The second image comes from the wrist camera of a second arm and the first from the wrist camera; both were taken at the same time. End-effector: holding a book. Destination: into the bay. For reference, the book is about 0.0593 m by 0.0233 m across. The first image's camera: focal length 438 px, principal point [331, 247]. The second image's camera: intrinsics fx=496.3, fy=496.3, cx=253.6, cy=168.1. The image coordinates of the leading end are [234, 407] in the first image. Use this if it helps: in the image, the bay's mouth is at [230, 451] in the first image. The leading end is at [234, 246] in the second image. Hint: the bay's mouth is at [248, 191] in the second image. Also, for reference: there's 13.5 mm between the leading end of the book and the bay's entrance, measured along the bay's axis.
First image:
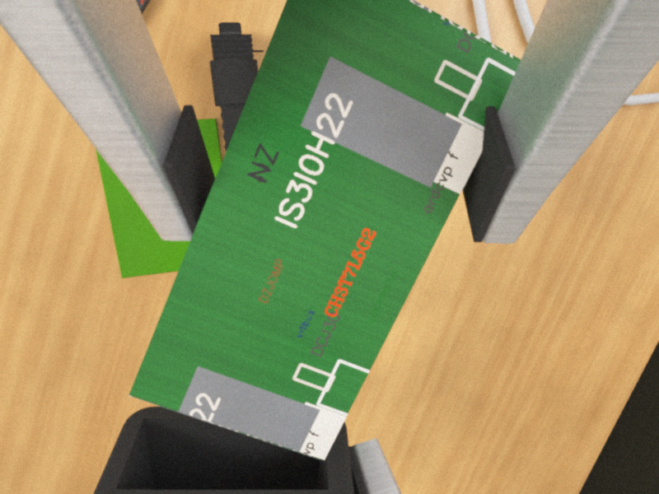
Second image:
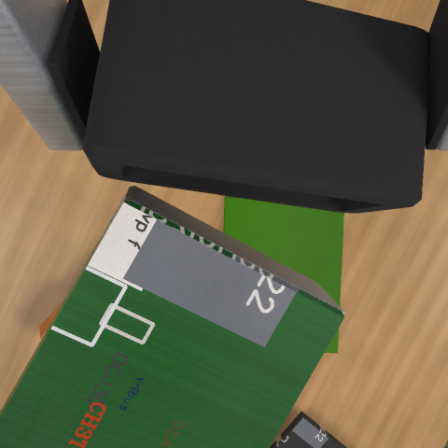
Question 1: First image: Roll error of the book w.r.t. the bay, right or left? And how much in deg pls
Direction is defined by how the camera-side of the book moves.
Left, 2°

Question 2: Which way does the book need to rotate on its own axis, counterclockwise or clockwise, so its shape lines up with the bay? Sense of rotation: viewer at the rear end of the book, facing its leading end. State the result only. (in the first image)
Counterclockwise

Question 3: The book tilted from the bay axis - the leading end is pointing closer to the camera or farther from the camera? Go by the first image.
Closer

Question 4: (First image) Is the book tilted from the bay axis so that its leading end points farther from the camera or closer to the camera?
Closer

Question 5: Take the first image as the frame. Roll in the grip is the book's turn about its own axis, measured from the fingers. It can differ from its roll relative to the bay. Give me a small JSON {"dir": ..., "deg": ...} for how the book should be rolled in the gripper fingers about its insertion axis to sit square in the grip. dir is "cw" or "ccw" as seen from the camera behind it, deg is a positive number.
{"dir": "cw", "deg": 6}

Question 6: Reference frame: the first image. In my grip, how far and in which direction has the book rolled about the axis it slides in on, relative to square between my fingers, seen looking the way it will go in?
6° counterclockwise

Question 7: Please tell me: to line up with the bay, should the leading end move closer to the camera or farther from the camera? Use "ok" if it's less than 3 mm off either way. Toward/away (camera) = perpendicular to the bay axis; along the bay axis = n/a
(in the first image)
Closer

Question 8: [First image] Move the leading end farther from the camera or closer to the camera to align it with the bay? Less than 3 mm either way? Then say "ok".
Closer

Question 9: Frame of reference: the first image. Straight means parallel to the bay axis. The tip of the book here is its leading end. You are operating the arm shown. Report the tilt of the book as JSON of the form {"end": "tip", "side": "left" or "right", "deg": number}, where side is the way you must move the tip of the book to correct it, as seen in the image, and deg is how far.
{"end": "tip", "side": "right", "deg": 22}

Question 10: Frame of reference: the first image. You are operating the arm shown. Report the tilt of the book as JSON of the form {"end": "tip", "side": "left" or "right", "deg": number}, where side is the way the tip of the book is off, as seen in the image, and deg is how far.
{"end": "tip", "side": "left", "deg": 22}
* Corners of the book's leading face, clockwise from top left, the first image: [154, 359], [317, 416], [321, 459], [130, 396]
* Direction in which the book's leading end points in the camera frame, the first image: [-0.41, 0.89, 0.18]
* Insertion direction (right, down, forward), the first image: [-0.09, 0.88, 0.46]
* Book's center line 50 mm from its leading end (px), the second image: [136, 417]
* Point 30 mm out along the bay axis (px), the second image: [233, 316]
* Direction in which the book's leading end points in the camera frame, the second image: [0.50, -0.87, 0.00]
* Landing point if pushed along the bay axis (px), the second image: [241, 193]
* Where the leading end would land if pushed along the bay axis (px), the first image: [234, 437]
